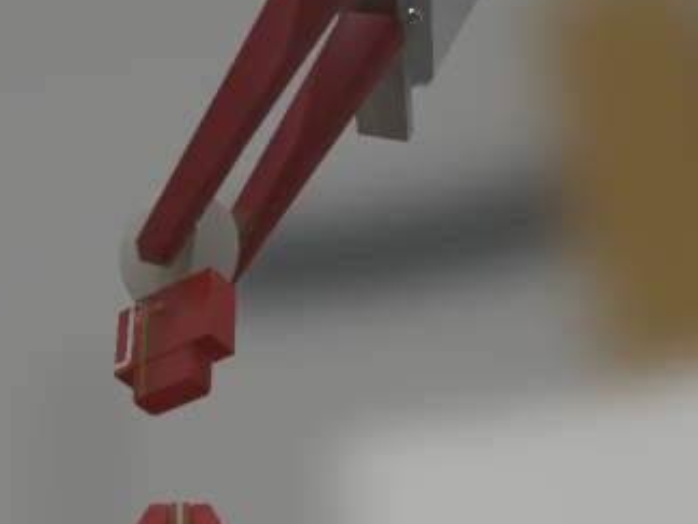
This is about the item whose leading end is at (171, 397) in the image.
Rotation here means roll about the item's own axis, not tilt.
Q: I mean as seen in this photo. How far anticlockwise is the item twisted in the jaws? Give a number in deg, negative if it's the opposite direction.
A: 23
